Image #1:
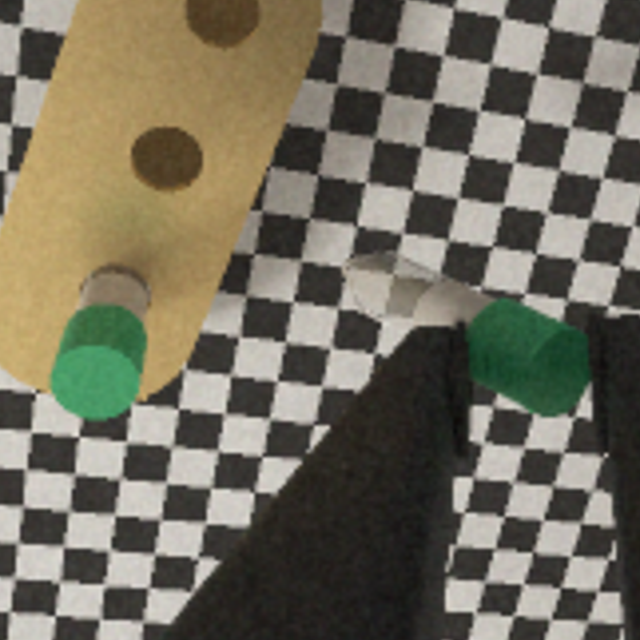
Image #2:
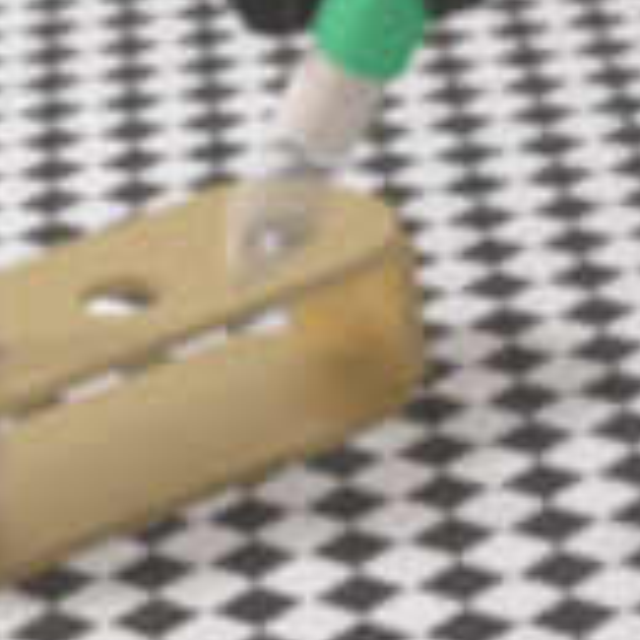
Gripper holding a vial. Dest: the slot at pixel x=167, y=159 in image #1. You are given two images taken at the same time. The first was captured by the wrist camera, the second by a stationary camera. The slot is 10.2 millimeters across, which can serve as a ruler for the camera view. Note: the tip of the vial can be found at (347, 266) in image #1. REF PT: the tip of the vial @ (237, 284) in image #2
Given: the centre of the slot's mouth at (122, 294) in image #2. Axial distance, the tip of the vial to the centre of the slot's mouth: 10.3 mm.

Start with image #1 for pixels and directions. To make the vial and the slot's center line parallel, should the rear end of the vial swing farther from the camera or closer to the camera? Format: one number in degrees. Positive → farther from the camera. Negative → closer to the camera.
7
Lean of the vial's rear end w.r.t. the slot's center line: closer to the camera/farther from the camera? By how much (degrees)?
7° closer
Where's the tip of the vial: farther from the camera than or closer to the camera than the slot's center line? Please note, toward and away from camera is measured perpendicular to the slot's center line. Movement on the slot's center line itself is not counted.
farther
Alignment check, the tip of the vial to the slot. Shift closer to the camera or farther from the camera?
closer
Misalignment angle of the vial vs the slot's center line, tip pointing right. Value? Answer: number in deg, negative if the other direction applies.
-30
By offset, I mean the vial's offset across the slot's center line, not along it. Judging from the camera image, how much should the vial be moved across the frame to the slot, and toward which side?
25.7 mm toward the left
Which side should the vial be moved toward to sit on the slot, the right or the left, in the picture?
left
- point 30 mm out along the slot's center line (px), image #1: (149, 248)
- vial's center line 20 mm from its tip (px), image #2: (308, 145)
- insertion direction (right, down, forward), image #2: [0.09, 0.91, 0.40]
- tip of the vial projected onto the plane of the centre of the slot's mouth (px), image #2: (247, 368)
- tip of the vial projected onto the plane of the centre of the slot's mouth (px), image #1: (343, 236)
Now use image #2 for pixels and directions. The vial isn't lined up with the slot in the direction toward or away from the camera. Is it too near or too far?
Too near
